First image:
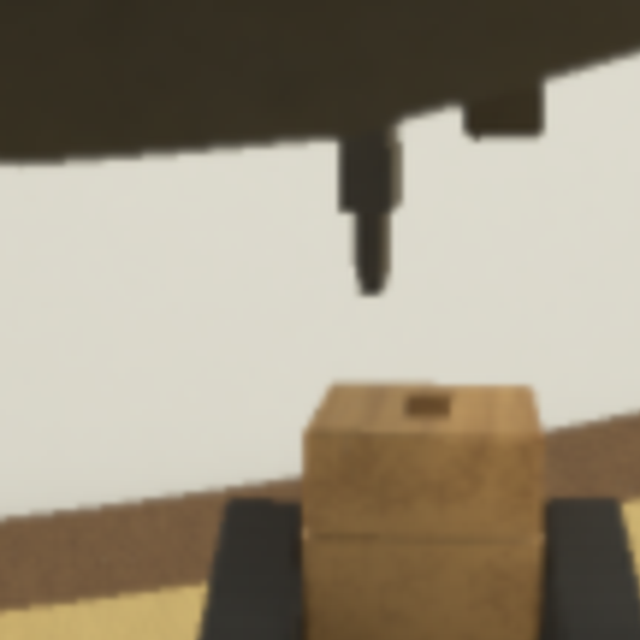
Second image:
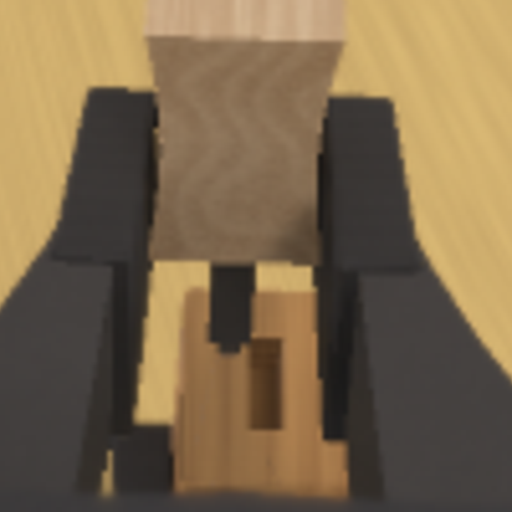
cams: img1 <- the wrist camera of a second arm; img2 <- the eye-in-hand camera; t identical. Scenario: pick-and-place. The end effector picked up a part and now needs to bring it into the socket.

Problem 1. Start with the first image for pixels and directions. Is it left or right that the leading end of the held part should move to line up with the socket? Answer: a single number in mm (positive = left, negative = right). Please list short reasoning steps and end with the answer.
Leading end at [374, 290], socket at [427, 406]
Gap along the axis ≈ 7.7 mm
Pushed straight in, it lands at [373, 401]
Its miss has a component of 54.4 px left
Scale that way ≈ 15.06 px/mm
Offset = 54.4 / 15.06 = 3.6 mm
=> -3.6
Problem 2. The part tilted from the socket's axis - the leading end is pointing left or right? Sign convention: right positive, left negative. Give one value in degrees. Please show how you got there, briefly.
Leading end at [374, 290]
10 mm back along its center line: [370, 144]
If it were straight, that would be at [376, 143]
The difference has a component of 5.8 px left
At about 14.9 px/mm, that's 5.8 / 14.9 = 0.4 mm
Its tail end leans asin(0.4 / 10) = 2° that way, so its leading end points right
=> +2
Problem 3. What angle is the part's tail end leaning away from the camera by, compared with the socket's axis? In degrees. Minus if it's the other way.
0
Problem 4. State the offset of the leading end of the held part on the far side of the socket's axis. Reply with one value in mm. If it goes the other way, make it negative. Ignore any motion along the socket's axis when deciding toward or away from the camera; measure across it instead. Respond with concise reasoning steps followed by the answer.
The first image: leading end at [374, 290], socket at [427, 406]
The second image: leading end at [229, 324], socket at [266, 383]
Let g be the gap along the axis, d the offset away from the first image's camera, and s the offset to the right in the first image
s ≈ -3.6 mm
In the first image it looks 7.8 mm out along the axis: 0.99 g + 0.16 d = 7.8
In the second image it looks 4.7 mm out along the axis: 0.52 g + 0.84 d + 0.16 s = 4.7
Solving: g = 7.6 mm, d = 1.6 mm
=> +1.6
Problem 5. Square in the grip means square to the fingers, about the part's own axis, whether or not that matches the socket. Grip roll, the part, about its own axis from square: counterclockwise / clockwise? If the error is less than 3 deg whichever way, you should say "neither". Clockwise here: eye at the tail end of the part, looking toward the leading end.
neither
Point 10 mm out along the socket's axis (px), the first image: [429, 259]
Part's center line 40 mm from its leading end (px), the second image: [244, 10]
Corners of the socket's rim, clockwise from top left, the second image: [248, 338], [283, 339], [285, 429], [248, 429]
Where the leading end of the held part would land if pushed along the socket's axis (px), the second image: [224, 369]
